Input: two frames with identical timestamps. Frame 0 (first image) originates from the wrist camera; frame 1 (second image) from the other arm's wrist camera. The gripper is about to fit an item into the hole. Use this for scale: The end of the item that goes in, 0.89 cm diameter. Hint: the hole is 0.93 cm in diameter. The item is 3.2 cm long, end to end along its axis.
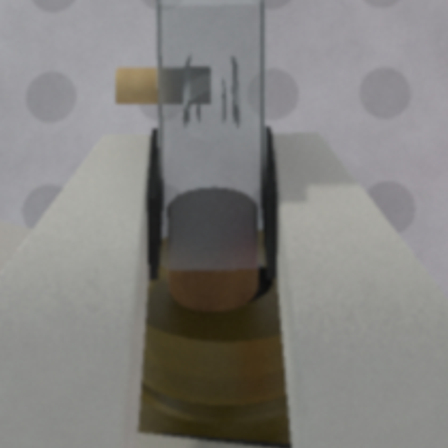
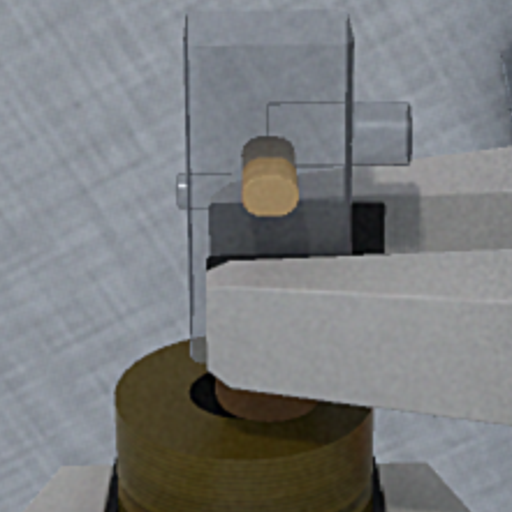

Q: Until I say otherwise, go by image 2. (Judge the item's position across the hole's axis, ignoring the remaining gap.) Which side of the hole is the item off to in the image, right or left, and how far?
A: Right, 2.1 mm
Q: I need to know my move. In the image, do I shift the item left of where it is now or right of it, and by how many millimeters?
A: Left of it, 2.1 mm
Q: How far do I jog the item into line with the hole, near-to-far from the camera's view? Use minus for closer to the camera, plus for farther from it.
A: +1.4 mm
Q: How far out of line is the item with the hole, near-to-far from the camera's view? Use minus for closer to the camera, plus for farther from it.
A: -1.4 mm
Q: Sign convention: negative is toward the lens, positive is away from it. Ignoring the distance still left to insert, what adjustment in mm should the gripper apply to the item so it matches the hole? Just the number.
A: 1.4
